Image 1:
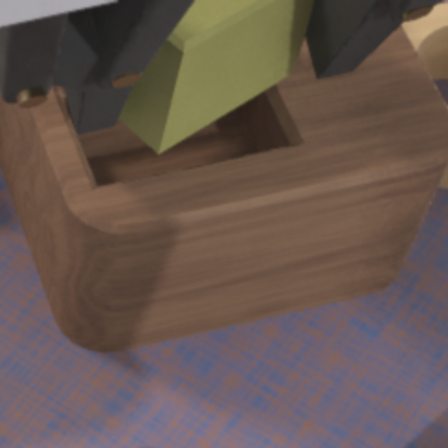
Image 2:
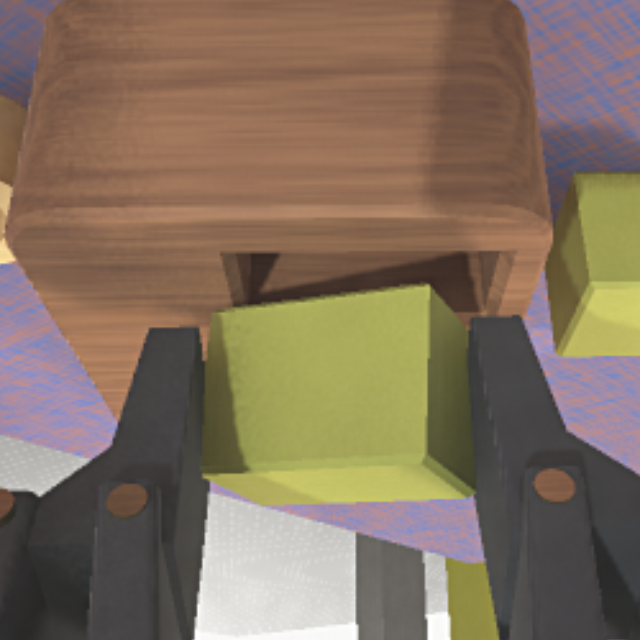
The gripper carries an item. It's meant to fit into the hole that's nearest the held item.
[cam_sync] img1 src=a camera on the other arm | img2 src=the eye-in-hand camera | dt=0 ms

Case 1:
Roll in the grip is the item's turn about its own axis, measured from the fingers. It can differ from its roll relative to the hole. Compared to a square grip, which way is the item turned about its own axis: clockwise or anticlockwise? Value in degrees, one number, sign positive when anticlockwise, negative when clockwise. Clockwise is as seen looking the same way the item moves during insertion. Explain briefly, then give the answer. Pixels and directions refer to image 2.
Across its leading end, its midline runs from [250, 331] to [447, 307]
Square in the fingers, that would run from [237, 313] to [453, 326]
So it's rolled about 24° anticlockwise
Answer: 24
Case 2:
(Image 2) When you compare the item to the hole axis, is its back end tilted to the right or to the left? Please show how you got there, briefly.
Leading end at [344, 319]
20 mm back along its center line: [335, 452]
If it were straight, that would be at [345, 452]
The difference has a component of 10.1 px to the left
At about 7.14 px/mm, that's 10.1 / 7.14 = 1.4 mm
Its back end leans asin(1.4 / 20) = 4° that way, so its leading end points to the right
Answer: left
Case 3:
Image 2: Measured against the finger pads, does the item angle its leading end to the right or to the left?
right
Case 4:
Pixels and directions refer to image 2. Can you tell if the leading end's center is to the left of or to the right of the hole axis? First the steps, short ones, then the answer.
Leading end at [344, 319], hole at [367, 291]
Gap along the axis ≈ 2.9 mm
Pushed straight in, it lands at [344, 302]
Its miss has a component of 22.5 px to the left
Scale that way ≈ 6.66 px/mm
Offset = 22.5 / 6.66 = 3.4 mm
Answer: left
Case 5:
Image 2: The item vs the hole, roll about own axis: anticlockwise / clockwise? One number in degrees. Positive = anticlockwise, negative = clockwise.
24
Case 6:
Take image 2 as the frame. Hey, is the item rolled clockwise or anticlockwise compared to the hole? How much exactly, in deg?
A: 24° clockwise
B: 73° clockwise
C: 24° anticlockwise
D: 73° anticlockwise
C
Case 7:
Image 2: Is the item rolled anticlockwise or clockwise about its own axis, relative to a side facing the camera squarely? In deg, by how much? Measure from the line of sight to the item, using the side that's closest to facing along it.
anticlockwise, 26°
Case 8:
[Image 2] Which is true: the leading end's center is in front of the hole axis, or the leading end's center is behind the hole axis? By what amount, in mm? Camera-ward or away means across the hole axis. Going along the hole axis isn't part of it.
behind, 3.7 mm
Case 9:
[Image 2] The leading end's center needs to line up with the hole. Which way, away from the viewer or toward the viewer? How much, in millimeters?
toward, 3.7 mm
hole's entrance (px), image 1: [176, 114]
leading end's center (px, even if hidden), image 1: [189, 85]
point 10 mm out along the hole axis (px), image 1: [183, 73]
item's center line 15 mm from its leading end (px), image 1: [206, 19]
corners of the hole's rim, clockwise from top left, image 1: [62, 90], [250, 52], [293, 139], [98, 180]
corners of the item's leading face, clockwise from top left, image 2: [221, 309], [425, 282], [467, 330], [277, 351]
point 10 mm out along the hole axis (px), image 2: [368, 355]
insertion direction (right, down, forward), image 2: [0.00, -0.85, 0.52]
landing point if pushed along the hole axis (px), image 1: [187, 96]
